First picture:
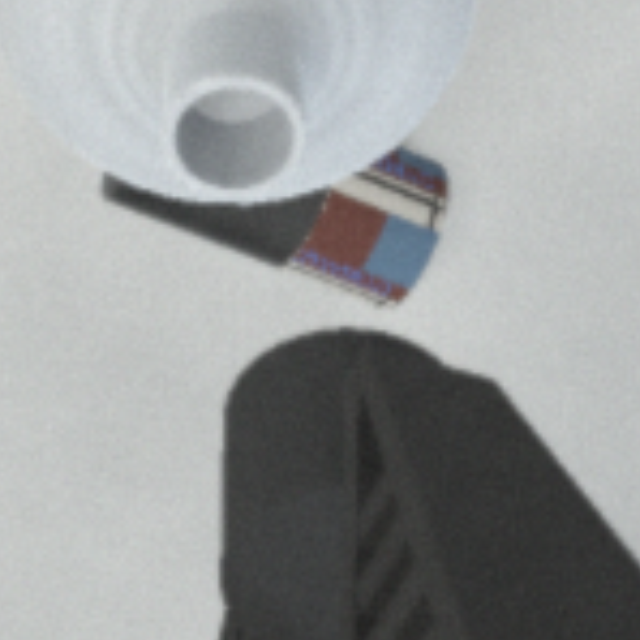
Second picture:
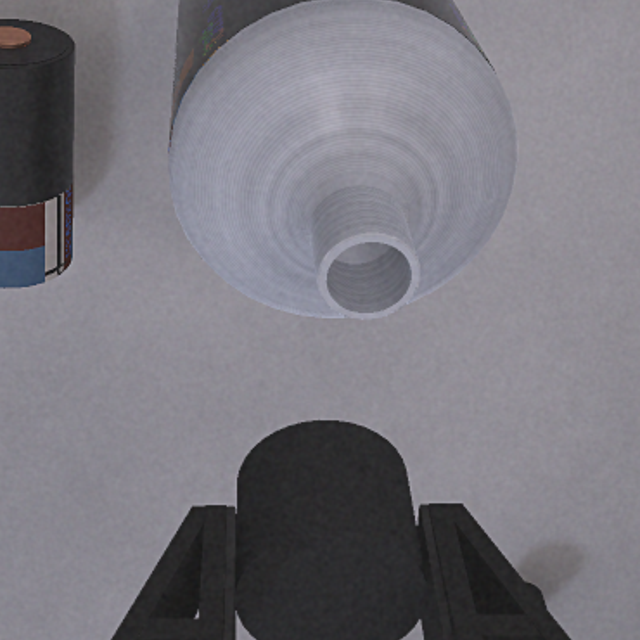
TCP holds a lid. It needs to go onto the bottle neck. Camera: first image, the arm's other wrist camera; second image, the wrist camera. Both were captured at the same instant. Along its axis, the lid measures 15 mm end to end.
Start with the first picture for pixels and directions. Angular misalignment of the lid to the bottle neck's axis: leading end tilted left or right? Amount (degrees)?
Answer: Right, 1 degree
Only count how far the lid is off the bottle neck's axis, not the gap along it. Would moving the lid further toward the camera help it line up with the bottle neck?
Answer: Yes
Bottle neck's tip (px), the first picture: [234, 139]
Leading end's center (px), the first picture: [343, 416]
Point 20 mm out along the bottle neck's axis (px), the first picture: [236, 286]
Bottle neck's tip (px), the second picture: [369, 278]
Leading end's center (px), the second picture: [322, 483]
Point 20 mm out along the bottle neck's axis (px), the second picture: [394, 386]
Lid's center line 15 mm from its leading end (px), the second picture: [331, 597]
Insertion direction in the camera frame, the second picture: [-0.05, -0.51, 0.86]
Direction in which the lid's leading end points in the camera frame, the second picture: [-0.01, -0.51, 0.86]
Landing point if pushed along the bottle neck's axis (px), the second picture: [305, 356]
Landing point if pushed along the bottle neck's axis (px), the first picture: [326, 243]
